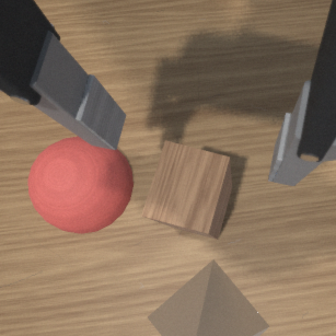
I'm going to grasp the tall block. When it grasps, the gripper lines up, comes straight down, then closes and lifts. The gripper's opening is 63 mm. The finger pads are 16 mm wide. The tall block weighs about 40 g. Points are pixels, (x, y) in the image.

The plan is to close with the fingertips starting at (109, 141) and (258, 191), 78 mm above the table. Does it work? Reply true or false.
false
